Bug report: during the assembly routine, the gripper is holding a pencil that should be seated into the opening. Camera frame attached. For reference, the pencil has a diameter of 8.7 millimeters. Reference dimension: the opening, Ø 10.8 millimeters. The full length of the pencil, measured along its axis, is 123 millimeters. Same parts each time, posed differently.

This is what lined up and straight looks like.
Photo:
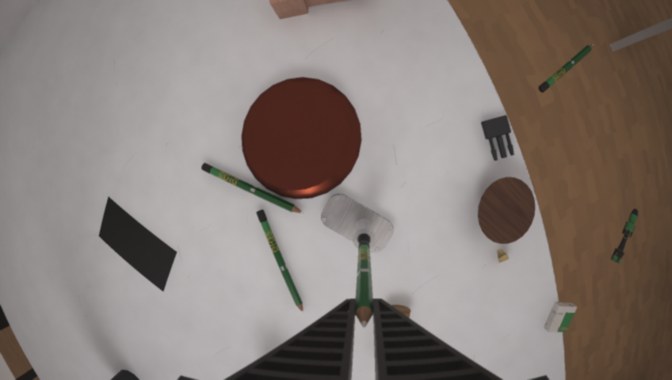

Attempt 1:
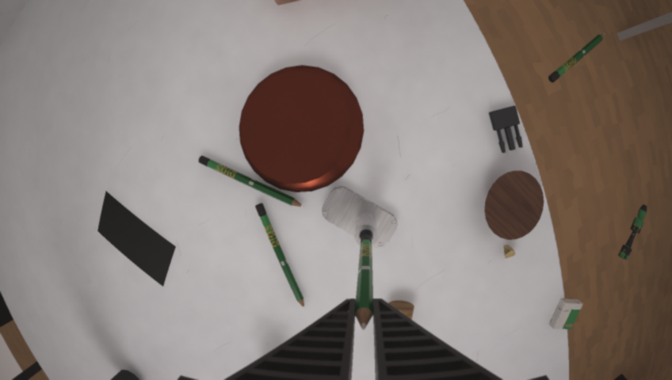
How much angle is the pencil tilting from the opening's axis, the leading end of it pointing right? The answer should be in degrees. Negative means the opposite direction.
0.1
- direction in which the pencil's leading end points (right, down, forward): [0.10, -0.15, 0.98]

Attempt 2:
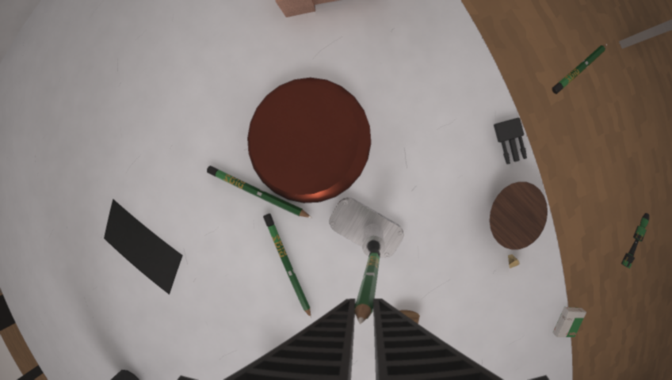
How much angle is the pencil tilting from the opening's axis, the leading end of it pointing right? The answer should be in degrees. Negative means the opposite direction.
3.2
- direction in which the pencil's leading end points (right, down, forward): [0.17, -0.03, 0.98]

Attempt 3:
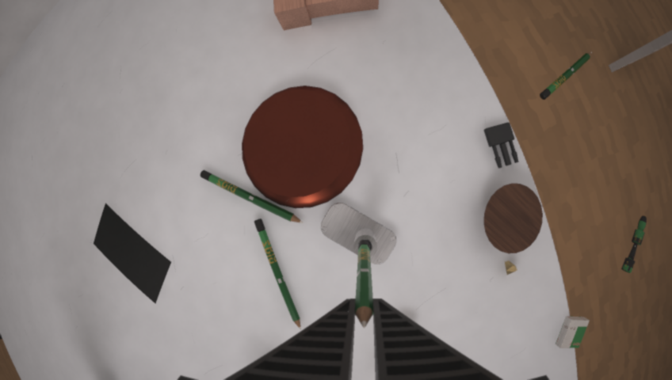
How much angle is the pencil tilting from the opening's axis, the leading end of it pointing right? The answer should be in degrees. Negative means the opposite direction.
-0.5
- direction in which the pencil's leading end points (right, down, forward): [0.09, -0.10, 0.99]

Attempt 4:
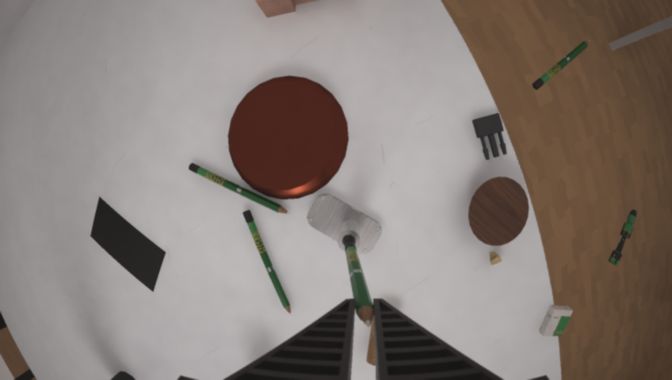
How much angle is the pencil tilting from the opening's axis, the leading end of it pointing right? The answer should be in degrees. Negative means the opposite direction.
-5.9
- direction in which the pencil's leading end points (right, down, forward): [-0.02, -0.09, 1.00]

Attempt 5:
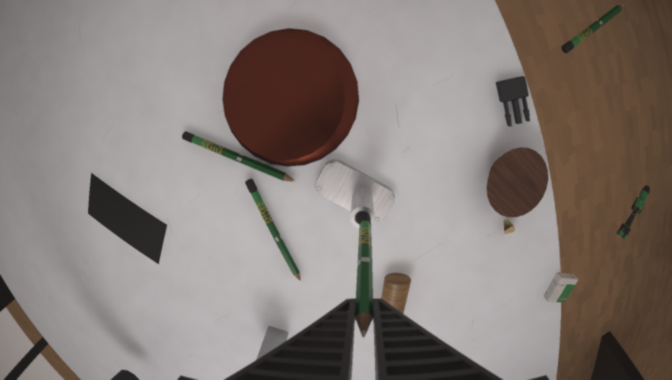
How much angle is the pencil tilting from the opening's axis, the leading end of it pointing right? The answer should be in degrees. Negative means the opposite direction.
0.6
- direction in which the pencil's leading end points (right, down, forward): [0.09, -0.32, 0.94]

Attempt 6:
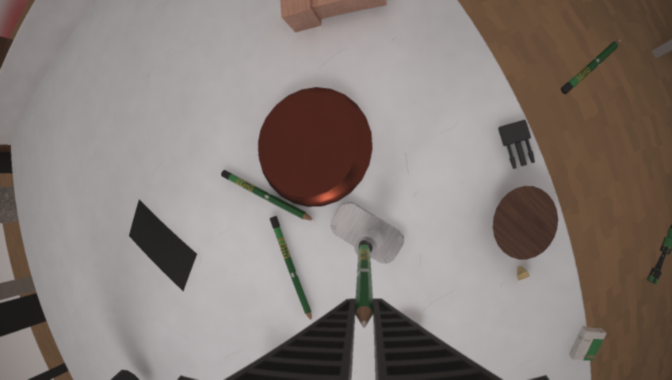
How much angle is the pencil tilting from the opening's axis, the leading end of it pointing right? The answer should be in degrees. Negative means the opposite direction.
-9.8
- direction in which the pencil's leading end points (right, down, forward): [0.09, -0.10, 0.99]

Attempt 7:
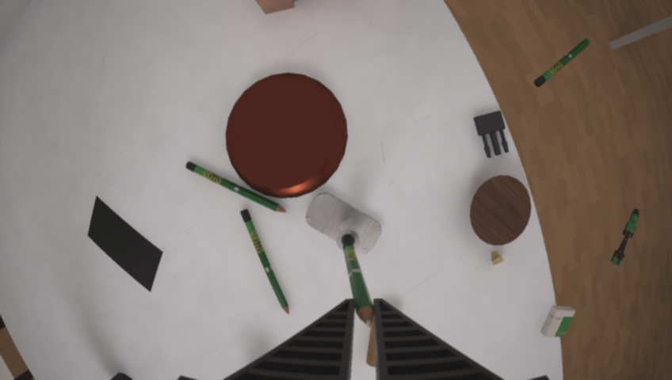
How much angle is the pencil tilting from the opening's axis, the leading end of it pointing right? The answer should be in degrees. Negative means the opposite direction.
-6.8
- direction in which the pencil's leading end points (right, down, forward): [-0.04, -0.09, 1.00]
